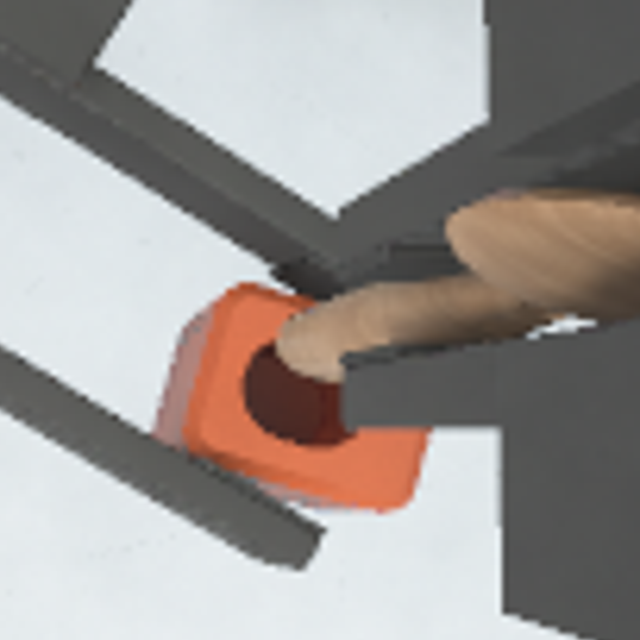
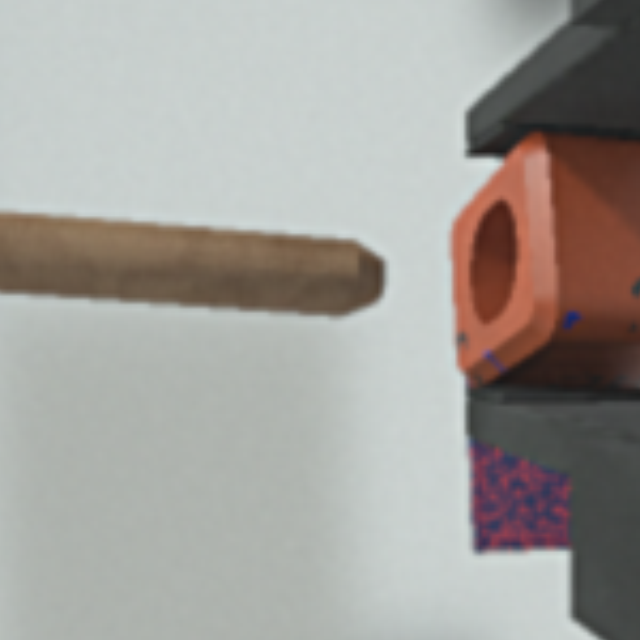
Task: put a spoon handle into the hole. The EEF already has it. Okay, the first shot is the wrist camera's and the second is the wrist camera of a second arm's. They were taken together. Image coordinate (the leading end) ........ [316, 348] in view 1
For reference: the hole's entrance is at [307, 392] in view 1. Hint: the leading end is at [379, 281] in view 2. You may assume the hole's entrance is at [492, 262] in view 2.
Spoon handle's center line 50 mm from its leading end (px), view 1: [405, 327]
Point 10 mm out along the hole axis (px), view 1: [321, 388]
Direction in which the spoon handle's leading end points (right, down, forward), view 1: [-0.25, 0.02, 0.97]
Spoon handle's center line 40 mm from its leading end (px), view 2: [58, 256]
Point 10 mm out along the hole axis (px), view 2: [420, 259]
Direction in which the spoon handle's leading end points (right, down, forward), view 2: [0.94, 0.07, 0.33]
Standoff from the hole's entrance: 16.4 mm
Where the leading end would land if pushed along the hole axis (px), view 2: [502, 286]
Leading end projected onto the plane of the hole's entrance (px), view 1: [293, 357]

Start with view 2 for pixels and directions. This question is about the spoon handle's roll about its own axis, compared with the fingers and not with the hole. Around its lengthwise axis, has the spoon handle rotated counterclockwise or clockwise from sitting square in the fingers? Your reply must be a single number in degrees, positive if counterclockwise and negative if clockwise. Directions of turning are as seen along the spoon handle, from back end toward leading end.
-18.6

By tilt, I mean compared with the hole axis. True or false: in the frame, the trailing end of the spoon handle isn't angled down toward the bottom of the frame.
True

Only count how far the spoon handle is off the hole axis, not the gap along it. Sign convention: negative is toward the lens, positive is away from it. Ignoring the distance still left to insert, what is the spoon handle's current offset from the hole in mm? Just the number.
-4.5

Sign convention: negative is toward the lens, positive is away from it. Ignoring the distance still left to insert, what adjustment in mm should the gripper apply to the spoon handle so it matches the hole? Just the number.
4.5

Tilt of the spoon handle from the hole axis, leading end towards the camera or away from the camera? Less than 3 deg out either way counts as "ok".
ok
